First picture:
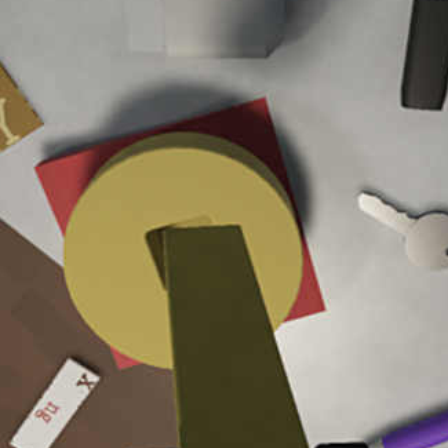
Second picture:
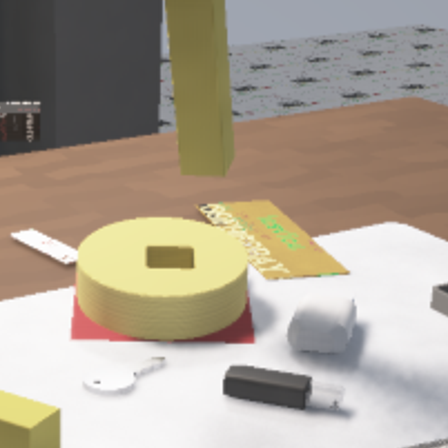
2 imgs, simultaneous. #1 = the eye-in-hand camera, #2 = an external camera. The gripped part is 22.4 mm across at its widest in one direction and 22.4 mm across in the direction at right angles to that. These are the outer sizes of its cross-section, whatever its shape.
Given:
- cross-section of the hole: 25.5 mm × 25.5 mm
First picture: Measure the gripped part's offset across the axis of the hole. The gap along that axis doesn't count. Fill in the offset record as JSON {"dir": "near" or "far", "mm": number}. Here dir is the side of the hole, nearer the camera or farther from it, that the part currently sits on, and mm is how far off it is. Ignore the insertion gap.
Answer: {"dir": "near", "mm": 20.2}

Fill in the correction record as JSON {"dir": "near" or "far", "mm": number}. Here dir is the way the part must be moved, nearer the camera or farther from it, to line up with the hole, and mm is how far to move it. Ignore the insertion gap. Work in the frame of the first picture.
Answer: {"dir": "far", "mm": 20.2}

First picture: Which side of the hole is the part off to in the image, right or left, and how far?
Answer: Right, 5.5 mm

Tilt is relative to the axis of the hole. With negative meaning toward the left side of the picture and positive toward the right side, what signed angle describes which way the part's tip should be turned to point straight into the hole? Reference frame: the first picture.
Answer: +7°

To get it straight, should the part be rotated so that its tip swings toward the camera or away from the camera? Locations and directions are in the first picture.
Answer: Away from the camera

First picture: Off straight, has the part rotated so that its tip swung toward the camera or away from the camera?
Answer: Toward the camera

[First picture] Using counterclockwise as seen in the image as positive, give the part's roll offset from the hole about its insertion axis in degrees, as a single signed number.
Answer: -16

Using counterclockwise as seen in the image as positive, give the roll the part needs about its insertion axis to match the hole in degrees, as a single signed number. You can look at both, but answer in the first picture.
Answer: 16

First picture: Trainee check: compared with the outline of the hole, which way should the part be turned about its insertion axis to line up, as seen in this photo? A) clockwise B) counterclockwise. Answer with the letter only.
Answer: B
